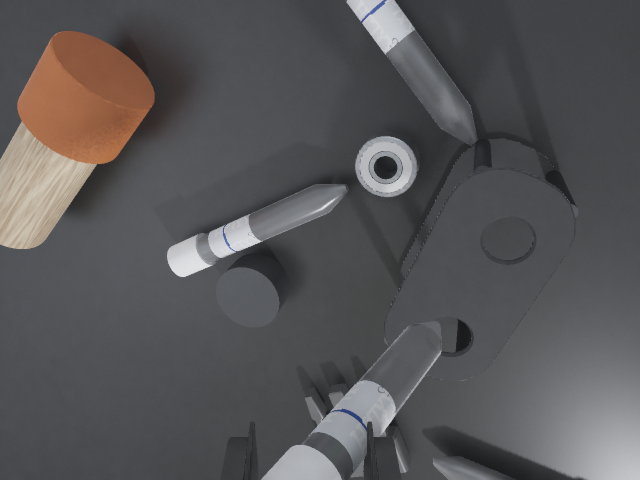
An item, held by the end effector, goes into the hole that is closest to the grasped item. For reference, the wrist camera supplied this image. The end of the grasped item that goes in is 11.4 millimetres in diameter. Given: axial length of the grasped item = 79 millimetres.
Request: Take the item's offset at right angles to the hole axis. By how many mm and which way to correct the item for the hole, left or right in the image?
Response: 4.1 mm right
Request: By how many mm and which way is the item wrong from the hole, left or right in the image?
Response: 4.1 mm left
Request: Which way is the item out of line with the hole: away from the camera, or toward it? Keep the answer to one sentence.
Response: It is out of line toward the camera.
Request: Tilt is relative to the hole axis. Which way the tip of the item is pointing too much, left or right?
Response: It points too much to the right.
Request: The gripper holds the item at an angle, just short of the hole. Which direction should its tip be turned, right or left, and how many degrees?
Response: Left, 17 degrees
